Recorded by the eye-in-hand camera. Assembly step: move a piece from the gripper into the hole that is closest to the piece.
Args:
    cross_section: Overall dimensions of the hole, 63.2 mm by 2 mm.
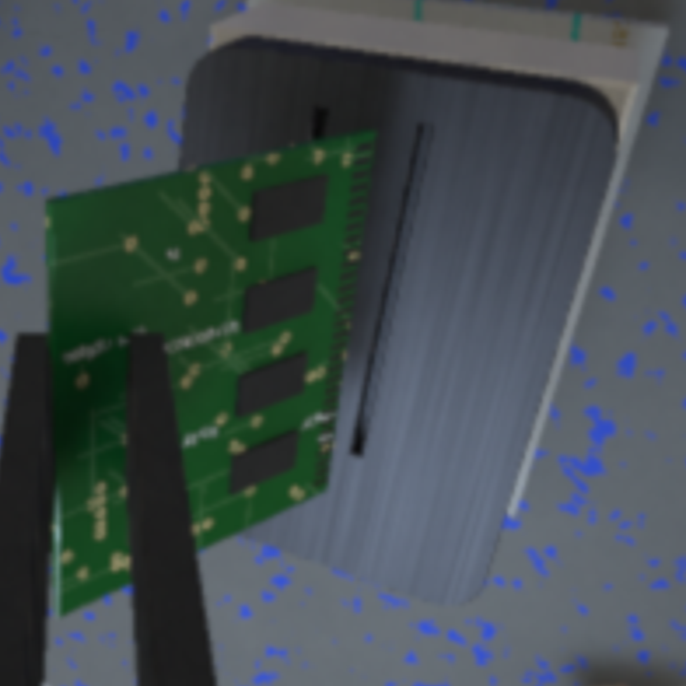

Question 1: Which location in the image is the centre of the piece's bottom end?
(346, 325)

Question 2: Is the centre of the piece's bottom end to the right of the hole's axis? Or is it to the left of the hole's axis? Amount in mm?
Left, 4.1 mm

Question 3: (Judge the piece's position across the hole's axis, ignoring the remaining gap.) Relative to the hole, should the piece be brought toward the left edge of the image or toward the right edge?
It should be brought toward the right edge.

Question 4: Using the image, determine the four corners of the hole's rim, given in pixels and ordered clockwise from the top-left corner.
(418, 129), (431, 131), (361, 453), (351, 450)

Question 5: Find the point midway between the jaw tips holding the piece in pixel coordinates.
(90, 408)

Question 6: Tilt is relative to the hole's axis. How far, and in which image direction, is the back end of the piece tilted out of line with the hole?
28° to the left

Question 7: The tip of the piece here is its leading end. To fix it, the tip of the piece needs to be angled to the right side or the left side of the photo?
It needs to be angled to the left side.

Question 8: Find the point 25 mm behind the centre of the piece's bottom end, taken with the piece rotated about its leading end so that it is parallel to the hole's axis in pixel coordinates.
(302, 399)

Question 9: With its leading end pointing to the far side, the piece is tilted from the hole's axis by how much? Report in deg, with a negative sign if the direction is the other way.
-10

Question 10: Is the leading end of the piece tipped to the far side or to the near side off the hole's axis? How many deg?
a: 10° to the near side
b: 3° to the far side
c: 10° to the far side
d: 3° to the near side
a

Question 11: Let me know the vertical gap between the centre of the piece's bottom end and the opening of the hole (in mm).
17.3 mm

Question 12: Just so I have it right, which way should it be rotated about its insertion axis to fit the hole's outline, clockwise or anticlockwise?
Clockwise

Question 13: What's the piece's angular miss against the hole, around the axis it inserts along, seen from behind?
3 degrees counterclockwise

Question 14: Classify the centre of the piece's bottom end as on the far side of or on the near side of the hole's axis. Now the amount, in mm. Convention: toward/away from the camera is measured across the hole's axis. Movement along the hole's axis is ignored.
Near side, 2.0 mm

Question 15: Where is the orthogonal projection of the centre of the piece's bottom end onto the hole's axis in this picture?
(365, 347)

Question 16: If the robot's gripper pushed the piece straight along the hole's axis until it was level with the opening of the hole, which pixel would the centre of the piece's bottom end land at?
(370, 284)
